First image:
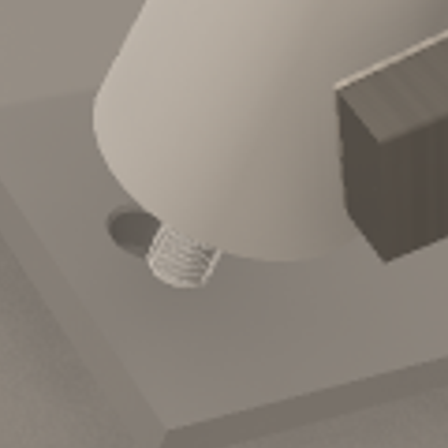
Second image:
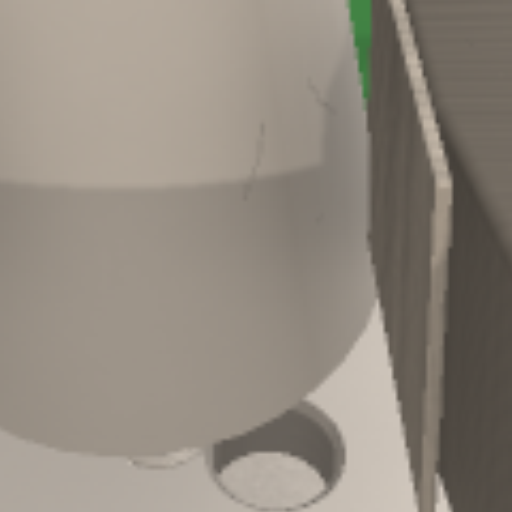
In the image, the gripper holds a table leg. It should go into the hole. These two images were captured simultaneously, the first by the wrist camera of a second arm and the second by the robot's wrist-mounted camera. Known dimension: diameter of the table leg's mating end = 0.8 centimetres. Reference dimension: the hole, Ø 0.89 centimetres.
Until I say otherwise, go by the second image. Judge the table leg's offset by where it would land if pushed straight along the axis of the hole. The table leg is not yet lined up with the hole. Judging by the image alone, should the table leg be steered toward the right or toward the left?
Toward the right
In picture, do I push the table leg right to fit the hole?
Yes
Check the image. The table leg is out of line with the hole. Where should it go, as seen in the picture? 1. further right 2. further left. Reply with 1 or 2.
1
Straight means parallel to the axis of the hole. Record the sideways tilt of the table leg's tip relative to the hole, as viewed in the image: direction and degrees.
Right, 5°
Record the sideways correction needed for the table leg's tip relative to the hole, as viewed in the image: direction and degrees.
Left, 5°
